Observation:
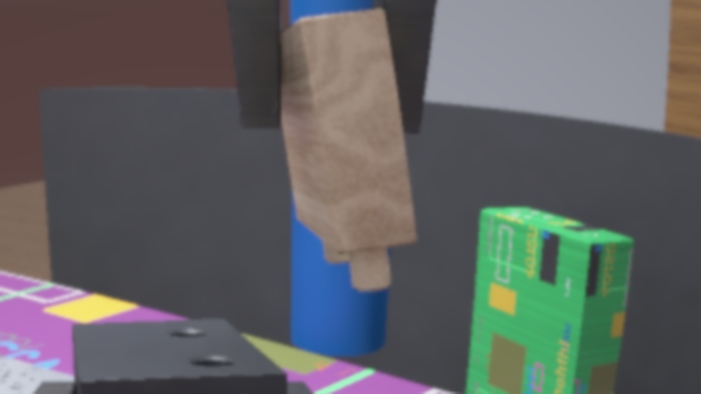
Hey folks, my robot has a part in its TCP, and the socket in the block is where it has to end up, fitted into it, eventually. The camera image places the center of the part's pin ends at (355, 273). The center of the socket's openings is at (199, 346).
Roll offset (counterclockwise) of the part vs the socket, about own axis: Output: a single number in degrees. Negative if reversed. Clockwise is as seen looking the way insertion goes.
-7
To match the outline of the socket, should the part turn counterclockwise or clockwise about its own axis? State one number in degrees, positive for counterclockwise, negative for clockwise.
+7
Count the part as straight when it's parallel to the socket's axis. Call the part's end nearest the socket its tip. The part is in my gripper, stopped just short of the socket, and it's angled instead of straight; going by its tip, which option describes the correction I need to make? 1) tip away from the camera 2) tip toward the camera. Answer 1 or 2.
2
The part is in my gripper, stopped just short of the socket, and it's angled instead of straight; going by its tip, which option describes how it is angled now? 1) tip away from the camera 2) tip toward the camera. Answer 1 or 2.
1
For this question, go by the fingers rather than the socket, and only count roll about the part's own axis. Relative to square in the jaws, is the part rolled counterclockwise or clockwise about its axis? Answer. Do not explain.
Counterclockwise
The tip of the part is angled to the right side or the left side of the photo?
It is angled to the right side.
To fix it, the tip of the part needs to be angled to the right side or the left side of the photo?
It needs to be angled to the left side.
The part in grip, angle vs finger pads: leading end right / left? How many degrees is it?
Right, 9 degrees
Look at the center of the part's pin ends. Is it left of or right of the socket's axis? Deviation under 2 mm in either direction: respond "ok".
Right
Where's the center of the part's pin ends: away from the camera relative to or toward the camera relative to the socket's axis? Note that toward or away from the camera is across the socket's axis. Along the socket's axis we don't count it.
Away
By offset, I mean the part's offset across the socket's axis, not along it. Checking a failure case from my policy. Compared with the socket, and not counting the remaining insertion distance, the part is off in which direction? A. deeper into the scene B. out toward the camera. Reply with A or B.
A
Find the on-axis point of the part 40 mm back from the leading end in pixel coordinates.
(322, 47)
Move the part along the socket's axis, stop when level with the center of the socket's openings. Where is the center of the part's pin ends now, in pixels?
(353, 342)
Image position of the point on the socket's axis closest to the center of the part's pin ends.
(199, 274)
